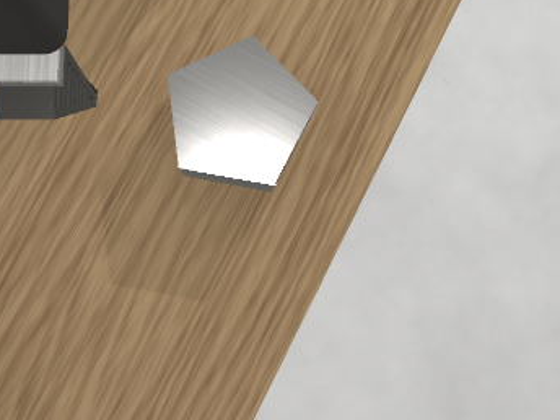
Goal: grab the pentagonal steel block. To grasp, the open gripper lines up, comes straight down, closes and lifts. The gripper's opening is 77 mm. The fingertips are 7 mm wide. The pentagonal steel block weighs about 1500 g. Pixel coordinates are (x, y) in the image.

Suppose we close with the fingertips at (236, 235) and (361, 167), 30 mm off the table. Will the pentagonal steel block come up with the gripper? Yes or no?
No
